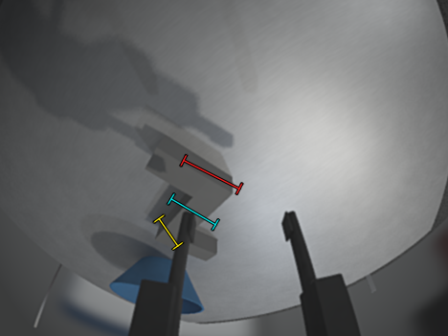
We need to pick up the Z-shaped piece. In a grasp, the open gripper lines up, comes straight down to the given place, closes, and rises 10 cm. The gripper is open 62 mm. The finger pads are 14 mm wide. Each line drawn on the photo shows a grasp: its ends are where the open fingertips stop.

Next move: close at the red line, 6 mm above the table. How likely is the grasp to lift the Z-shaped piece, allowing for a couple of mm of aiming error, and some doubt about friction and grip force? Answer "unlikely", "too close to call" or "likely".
unlikely
